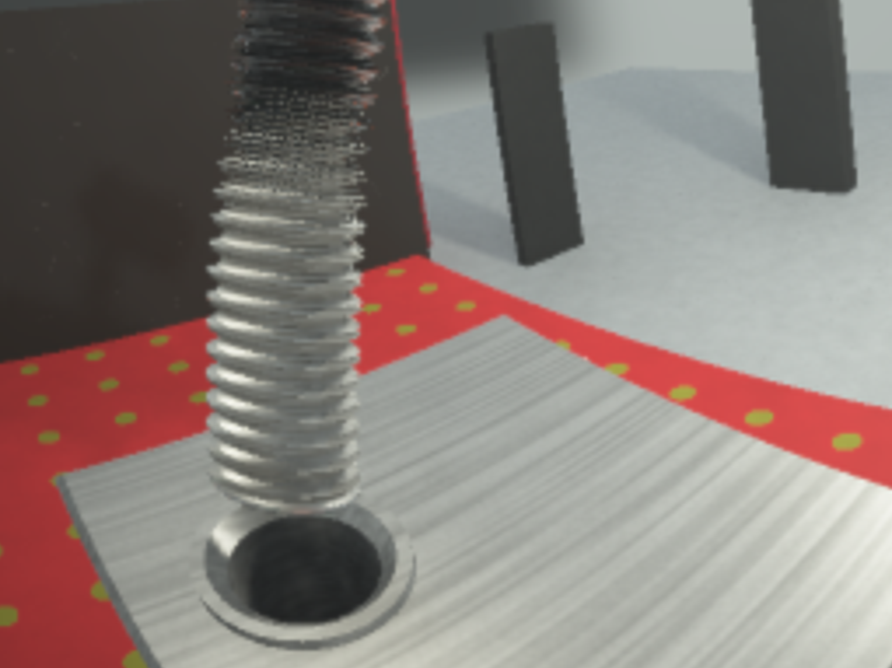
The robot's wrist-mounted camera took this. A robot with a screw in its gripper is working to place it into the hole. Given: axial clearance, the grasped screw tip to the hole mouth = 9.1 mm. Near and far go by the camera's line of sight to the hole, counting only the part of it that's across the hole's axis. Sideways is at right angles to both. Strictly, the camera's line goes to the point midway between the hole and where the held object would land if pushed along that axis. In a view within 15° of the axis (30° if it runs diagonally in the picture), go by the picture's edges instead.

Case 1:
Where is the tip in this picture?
(284, 486)
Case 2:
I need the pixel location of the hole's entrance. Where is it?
(298, 555)
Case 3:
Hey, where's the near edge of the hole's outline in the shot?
(320, 610)
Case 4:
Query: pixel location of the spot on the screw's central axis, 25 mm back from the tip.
(286, 256)
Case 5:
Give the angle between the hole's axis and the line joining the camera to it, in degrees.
43.8
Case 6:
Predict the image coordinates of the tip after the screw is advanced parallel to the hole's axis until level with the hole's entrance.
(304, 544)
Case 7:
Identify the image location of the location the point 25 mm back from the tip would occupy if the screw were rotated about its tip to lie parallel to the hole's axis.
(229, 280)
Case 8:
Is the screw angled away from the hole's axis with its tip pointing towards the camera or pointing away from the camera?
Towards
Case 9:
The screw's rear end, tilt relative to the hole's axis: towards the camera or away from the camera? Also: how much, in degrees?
17.9° away
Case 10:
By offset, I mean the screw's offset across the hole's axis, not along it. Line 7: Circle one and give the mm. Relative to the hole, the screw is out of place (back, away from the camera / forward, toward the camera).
Back, away from the camera, 1.4 mm
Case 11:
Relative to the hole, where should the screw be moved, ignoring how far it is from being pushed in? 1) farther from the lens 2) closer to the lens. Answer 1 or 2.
2
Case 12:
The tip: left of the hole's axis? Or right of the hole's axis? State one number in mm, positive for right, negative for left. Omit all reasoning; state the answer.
+1.0
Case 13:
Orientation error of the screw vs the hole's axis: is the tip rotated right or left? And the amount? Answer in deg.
14.6° left
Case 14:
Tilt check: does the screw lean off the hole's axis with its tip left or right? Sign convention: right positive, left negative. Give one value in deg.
-14.6
